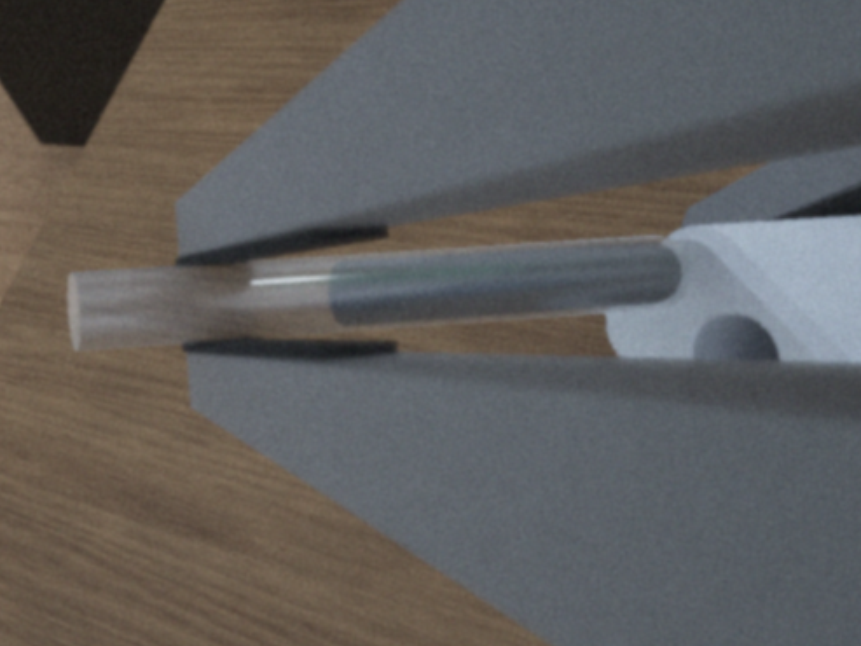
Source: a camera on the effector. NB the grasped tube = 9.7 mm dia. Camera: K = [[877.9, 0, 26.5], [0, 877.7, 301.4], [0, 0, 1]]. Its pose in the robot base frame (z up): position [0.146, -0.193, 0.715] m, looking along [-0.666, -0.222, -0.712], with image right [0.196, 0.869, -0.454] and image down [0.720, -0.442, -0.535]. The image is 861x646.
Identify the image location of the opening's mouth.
(731, 357)
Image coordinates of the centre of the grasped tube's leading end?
(663, 271)
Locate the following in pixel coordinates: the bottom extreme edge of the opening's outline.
(737, 400)
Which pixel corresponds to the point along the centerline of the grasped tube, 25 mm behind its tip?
(482, 284)
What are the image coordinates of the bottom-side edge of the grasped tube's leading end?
(668, 304)
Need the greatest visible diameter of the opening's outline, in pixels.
91
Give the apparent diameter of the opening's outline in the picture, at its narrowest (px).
80
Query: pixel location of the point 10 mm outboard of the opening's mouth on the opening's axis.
(666, 363)
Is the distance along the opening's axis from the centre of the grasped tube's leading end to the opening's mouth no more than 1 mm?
No
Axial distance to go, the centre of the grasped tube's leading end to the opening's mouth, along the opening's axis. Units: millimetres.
5 mm
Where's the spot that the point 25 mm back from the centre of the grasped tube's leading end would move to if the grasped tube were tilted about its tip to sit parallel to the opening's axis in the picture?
(499, 284)
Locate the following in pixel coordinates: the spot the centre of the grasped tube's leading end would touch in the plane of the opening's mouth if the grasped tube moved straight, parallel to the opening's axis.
(694, 269)
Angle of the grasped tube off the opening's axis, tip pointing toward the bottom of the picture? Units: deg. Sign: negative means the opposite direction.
1
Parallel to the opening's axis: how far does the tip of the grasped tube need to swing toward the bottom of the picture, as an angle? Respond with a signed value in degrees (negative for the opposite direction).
-1
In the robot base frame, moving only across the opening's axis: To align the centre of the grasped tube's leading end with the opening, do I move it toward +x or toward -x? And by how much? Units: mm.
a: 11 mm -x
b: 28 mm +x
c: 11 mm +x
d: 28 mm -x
c
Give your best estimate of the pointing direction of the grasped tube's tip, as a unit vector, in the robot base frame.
[0.09, 0.87, -0.48]
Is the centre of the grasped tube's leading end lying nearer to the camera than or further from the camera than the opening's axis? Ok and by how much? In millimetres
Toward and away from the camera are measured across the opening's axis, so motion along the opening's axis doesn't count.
3 mm further
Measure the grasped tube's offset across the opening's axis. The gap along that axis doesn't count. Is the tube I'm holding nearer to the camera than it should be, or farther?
It's farther than it should be.
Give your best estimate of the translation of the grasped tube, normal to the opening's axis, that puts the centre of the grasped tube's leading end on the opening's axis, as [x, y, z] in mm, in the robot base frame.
[11.1, -2.6, -3.9]
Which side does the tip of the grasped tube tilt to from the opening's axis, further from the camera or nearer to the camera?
Nearer
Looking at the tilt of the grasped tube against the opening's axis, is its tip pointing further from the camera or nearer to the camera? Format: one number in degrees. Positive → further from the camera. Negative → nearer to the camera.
-7
